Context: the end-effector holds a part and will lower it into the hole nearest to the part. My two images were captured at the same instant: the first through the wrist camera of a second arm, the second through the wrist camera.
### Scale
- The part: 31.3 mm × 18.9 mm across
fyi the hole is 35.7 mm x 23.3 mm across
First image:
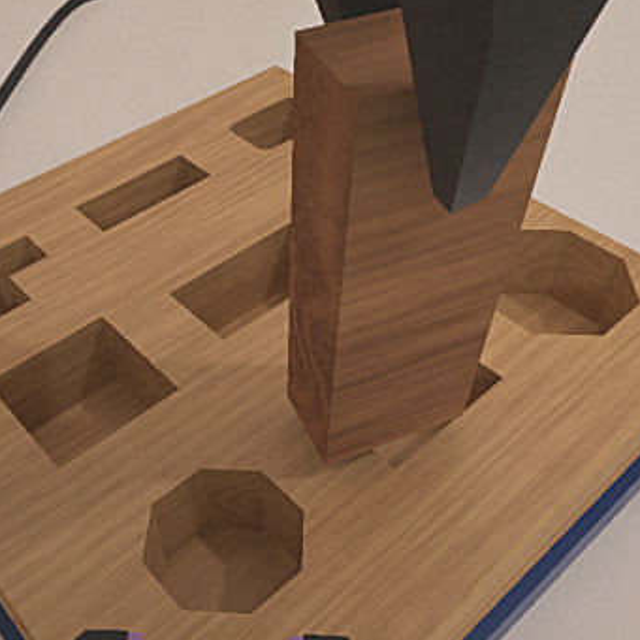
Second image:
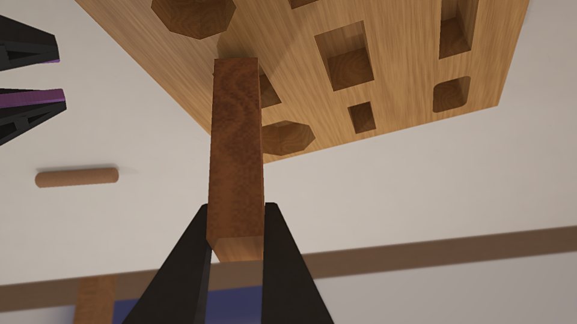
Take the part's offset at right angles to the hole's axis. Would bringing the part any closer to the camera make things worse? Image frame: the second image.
Yes

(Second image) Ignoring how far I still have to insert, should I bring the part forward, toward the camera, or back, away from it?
I should bring it back.

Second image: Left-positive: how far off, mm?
4.5 mm

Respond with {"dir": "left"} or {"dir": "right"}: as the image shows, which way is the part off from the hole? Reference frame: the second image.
{"dir": "left"}

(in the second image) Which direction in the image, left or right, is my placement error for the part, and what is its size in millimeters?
Left, 4.5 mm

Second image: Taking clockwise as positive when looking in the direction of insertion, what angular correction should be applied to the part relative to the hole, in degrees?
-19°

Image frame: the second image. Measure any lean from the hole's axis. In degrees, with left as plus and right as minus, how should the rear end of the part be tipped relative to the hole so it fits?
-2°

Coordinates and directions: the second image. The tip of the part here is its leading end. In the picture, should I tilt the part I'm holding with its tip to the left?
Yes

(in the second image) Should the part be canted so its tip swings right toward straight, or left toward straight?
Left
